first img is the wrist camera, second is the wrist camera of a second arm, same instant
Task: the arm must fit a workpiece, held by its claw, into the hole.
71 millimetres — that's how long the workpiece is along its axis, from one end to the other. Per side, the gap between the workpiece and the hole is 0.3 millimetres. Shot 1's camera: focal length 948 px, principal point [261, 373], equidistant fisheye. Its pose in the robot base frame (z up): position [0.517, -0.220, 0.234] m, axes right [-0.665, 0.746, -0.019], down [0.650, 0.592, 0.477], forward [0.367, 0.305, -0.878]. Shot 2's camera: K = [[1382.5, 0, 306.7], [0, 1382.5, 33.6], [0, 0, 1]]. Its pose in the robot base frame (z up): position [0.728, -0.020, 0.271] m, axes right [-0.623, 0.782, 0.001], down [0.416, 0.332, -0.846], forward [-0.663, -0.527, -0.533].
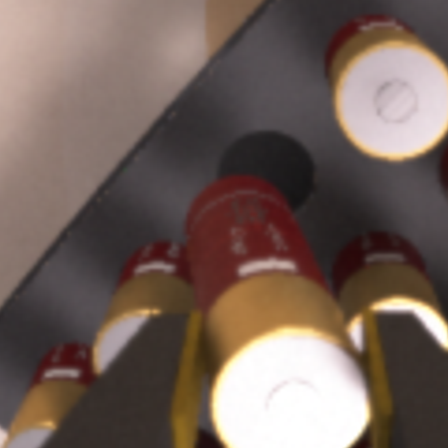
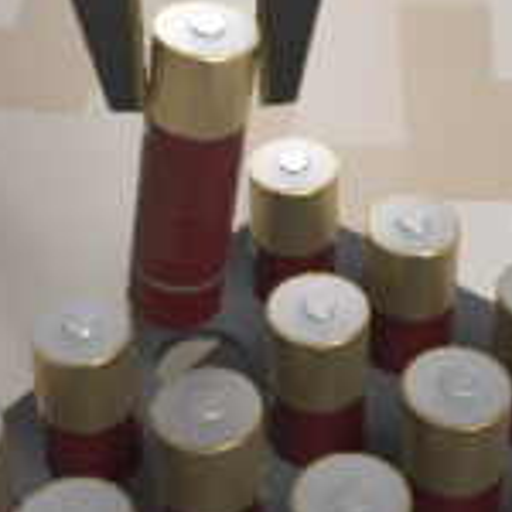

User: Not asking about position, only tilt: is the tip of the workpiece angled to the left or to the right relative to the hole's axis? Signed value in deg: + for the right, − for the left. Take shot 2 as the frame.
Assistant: -8

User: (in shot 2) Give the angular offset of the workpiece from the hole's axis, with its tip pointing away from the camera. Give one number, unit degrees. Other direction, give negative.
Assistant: 0

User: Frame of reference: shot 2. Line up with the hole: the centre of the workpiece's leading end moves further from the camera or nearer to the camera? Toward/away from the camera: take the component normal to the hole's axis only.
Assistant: further

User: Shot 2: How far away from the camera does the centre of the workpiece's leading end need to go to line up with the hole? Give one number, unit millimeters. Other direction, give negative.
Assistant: 2.7

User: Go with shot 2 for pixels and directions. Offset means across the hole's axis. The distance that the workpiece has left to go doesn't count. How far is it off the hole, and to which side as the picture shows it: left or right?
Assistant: 5.3 mm to the left

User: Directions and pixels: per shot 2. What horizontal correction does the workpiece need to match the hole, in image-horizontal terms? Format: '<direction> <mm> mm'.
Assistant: right 5.3 mm
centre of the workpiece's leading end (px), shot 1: [238, 226]
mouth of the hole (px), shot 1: [266, 178]
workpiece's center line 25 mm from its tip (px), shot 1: [253, 273]
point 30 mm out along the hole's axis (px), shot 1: [264, 224]
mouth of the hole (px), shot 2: [201, 360]
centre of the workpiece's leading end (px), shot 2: [174, 298]
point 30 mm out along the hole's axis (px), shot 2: [196, 262]
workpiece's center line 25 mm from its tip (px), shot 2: [185, 209]
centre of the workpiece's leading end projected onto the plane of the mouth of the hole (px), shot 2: [179, 371]
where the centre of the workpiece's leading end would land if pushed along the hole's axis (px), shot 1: [242, 191]
